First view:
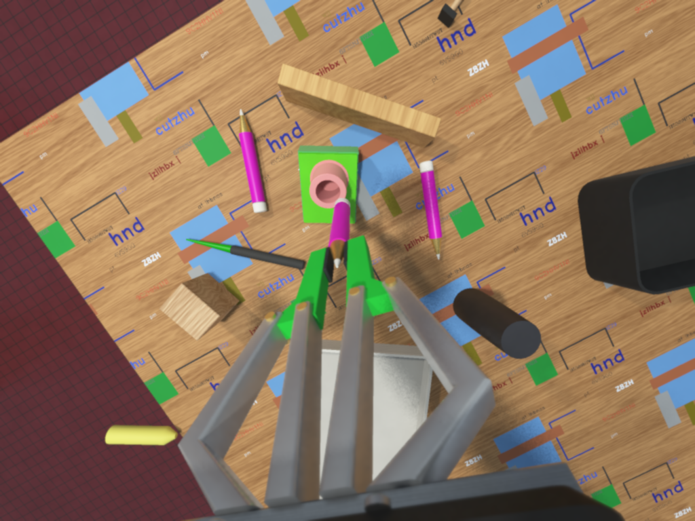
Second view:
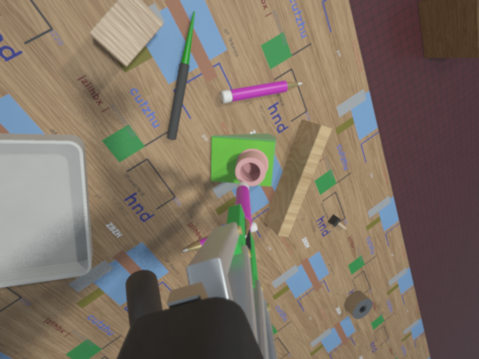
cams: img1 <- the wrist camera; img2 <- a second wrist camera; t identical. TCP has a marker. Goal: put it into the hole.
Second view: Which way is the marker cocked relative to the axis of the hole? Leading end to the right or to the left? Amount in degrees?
7 degrees left
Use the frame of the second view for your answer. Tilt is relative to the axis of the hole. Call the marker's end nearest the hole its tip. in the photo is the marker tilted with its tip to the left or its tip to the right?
left
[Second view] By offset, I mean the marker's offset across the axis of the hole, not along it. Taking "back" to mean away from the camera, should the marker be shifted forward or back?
forward
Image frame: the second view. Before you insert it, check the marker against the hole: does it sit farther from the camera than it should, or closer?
Farther
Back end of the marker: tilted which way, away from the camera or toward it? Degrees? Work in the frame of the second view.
Toward the camera, 2°
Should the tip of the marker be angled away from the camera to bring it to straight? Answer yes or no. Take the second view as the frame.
no
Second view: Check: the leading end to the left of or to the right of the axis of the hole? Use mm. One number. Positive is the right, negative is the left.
-3.1
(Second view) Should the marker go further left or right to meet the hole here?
right
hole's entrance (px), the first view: x=327, y=191
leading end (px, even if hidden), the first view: x=342, y=205
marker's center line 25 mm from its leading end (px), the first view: x=341, y=216
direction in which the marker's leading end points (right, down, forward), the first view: [0.01, -0.50, 0.86]
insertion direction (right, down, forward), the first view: [0.00, -0.60, 0.80]
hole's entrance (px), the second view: x=250, y=172
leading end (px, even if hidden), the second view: x=242, y=187
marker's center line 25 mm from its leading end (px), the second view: x=242, y=197
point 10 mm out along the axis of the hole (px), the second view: x=249, y=175
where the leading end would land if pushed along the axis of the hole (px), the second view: x=243, y=183
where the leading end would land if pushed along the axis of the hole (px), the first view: x=342, y=198
